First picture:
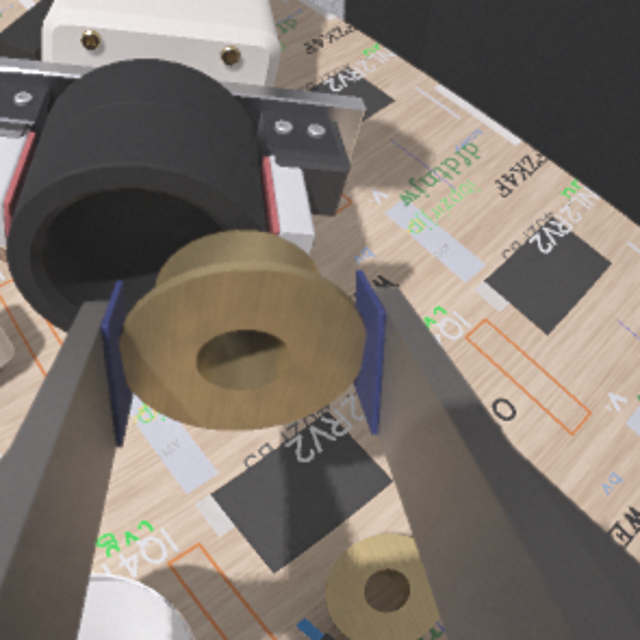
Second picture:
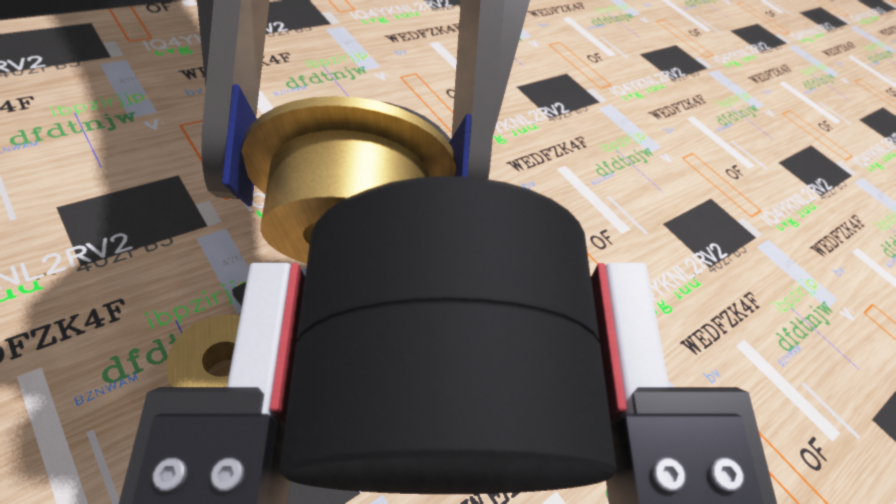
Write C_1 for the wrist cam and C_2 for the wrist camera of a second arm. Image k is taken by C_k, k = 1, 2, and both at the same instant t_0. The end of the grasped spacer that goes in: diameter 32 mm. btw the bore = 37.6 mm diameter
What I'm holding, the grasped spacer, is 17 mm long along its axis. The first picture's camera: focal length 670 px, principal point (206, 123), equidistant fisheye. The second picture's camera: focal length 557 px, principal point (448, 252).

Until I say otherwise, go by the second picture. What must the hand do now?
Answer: Swing the grasped spacer's rear end 3° to the far side, pivoting on its leading end. Shift the grasped spacer 19.6 mm right and 2.3 mm to the near side. Then slide it straight in.
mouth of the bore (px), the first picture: (136, 271)
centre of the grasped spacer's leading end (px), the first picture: (238, 295)
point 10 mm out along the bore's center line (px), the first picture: (132, 310)
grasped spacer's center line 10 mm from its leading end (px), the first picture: (241, 333)
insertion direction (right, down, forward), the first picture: [-0.01, -0.53, 0.85]
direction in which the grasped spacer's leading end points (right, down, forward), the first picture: [-0.01, -0.49, 0.87]
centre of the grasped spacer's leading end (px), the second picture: (346, 238)
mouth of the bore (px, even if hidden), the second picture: (447, 254)
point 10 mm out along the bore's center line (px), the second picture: (447, 210)
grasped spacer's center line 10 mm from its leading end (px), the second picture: (350, 194)
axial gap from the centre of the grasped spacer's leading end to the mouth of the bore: 3.6 mm
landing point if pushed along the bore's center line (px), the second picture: (344, 255)
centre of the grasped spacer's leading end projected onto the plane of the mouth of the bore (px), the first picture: (237, 282)
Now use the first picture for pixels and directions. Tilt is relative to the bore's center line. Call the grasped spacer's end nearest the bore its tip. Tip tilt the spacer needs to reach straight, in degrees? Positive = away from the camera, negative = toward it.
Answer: -3°
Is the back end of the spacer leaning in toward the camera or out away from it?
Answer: toward
